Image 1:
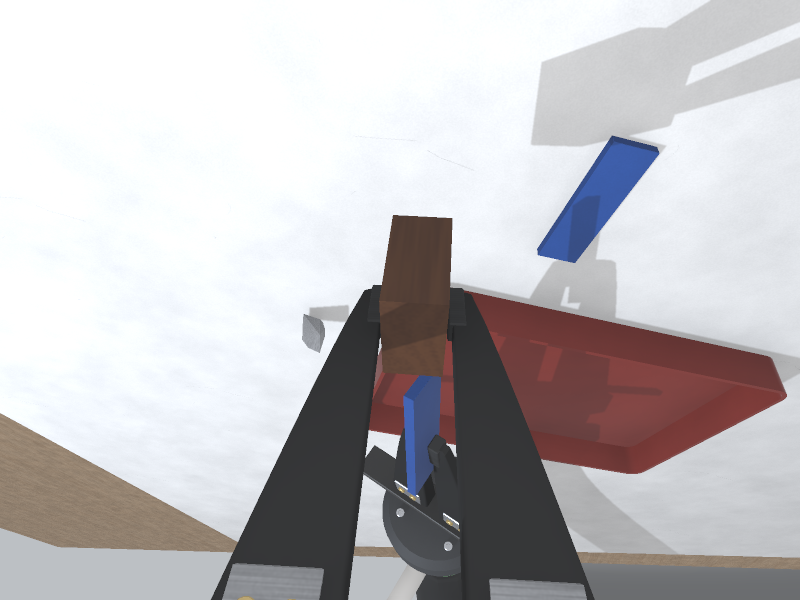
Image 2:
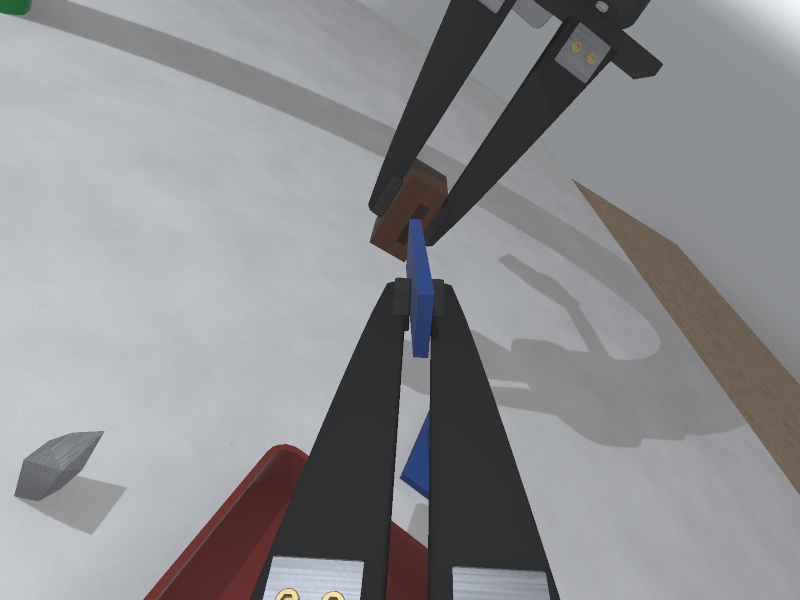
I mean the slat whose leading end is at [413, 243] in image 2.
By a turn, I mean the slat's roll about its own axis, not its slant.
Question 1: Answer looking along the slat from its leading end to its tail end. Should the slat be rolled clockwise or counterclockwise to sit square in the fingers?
Clockwise

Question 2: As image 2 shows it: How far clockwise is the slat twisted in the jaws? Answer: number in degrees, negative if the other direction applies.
2
